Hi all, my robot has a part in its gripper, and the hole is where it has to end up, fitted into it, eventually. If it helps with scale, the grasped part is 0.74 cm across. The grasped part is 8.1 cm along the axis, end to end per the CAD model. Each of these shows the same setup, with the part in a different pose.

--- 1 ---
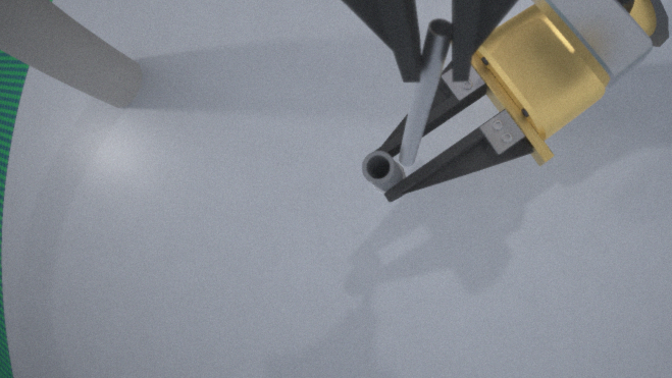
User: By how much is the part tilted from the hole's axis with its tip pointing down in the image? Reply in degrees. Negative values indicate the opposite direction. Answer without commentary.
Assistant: 15

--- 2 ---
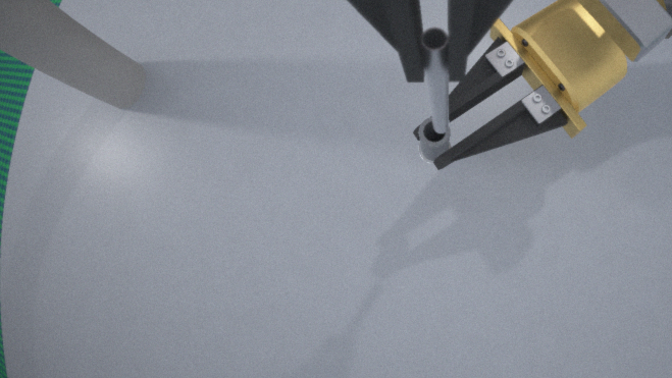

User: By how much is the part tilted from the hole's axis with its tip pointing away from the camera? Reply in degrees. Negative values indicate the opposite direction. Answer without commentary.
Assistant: 2

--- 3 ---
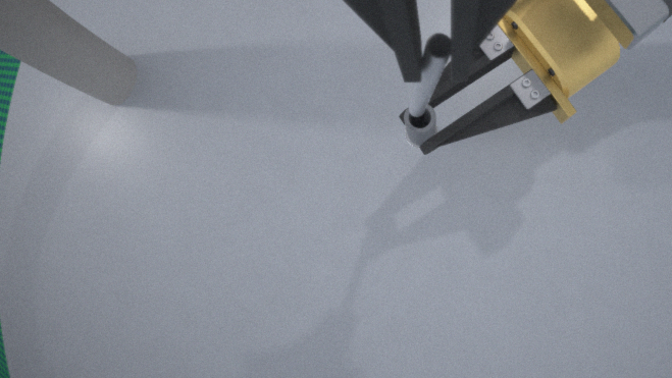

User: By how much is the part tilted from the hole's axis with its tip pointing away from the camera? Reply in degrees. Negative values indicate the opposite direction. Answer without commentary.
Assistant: 6

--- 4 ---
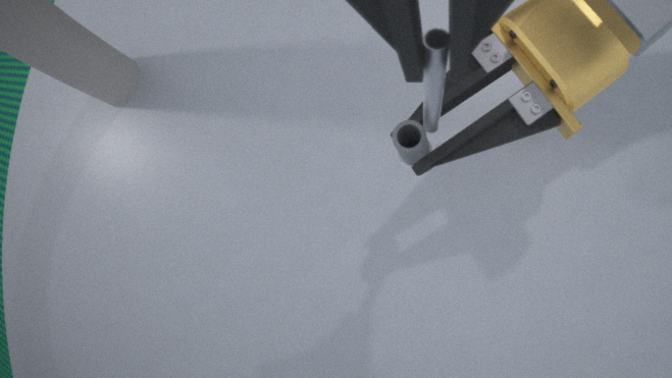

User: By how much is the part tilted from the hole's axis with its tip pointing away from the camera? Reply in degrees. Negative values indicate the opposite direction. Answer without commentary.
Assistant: 1

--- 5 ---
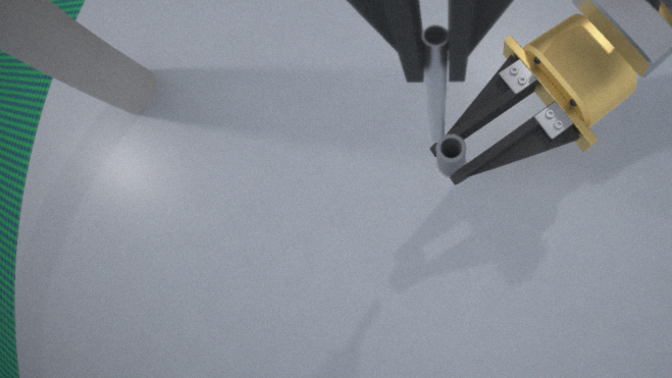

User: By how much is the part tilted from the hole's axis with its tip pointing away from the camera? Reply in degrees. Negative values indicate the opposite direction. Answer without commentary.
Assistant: 0

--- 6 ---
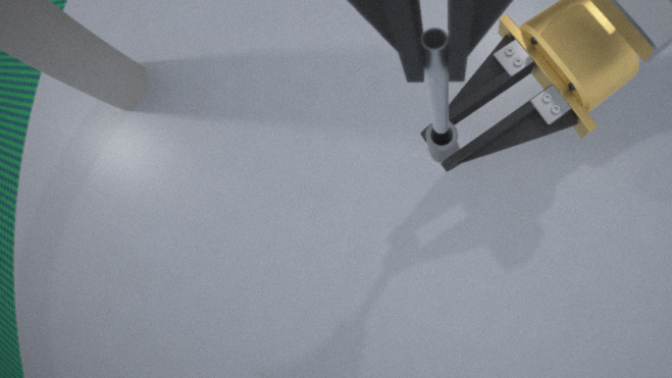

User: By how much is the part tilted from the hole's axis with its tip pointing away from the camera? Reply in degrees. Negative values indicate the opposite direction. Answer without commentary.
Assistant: 0

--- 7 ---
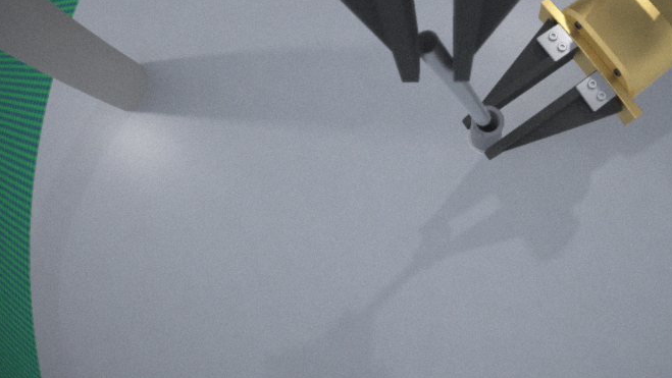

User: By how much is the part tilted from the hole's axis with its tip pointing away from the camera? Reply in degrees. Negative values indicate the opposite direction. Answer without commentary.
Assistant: 4

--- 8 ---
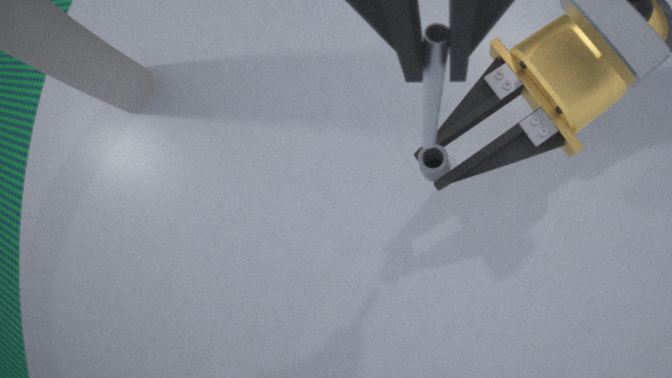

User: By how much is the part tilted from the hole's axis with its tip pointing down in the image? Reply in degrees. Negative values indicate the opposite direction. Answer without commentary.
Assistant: 7
